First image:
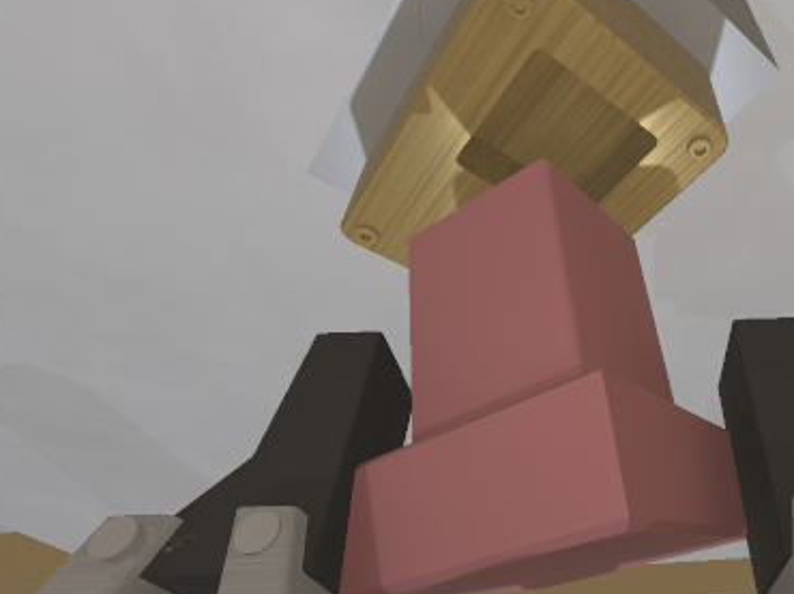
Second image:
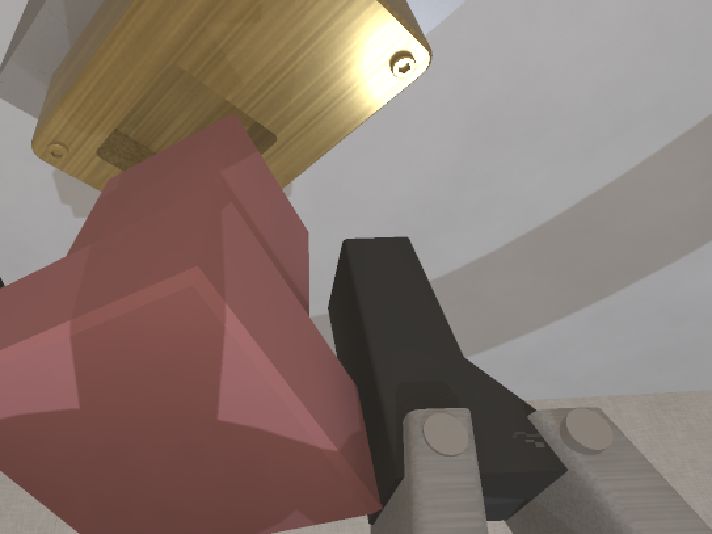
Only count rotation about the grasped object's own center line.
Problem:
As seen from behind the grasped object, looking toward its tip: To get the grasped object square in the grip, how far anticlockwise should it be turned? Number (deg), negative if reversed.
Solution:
-31

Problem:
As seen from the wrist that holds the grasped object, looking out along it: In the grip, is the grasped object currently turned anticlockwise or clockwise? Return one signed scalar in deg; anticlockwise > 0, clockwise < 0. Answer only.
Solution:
31

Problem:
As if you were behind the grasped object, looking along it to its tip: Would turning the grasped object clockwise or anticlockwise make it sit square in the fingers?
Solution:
clockwise

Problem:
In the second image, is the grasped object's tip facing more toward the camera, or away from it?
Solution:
away
